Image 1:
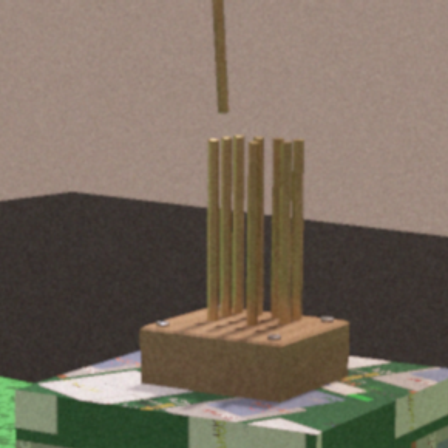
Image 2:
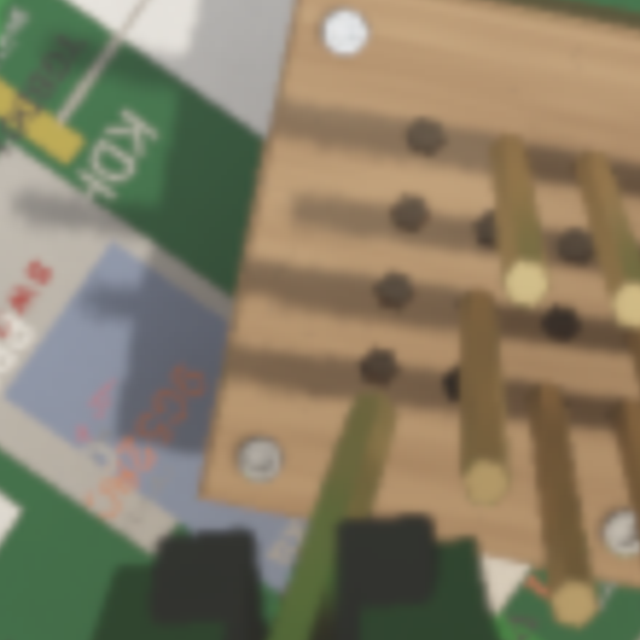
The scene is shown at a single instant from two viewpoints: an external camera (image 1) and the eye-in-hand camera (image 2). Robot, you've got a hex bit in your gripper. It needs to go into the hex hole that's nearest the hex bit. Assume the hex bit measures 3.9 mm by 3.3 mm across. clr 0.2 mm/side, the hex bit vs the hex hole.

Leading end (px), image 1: (223, 112)
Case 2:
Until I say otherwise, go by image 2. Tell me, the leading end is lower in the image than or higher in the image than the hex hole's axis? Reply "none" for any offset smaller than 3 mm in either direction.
none
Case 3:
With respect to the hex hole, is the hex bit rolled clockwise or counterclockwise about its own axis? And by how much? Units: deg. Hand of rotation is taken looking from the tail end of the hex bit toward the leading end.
Hard to tell from this view: probably between 7° clockwise and 27° counterclockwise. A closer look or another angle would help.
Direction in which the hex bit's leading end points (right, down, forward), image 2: [0.05, 0.01, 1.00]
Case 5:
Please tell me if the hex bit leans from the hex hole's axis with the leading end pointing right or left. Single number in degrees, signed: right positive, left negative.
2
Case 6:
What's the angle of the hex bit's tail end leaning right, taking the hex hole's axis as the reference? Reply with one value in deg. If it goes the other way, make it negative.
-2
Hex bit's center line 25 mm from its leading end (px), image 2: (345, 501)
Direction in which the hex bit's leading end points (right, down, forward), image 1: [0.05, 0.97, 0.23]
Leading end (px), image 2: (372, 416)
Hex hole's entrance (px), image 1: (219, 326)
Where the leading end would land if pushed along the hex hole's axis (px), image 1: (222, 327)
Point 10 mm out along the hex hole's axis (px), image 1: (219, 296)
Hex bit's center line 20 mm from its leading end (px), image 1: (220, 50)
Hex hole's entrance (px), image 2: (410, 213)
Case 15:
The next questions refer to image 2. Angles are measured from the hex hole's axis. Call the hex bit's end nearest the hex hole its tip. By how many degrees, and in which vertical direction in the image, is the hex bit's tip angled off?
3° down
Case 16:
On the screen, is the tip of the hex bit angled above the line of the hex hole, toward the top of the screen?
No
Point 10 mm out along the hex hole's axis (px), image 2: (408, 233)
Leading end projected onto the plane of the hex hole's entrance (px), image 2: (393, 229)
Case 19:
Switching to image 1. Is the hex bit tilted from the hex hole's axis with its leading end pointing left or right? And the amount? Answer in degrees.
3° right
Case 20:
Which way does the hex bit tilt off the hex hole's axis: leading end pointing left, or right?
Right
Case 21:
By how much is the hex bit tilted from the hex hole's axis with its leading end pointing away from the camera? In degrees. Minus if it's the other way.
1
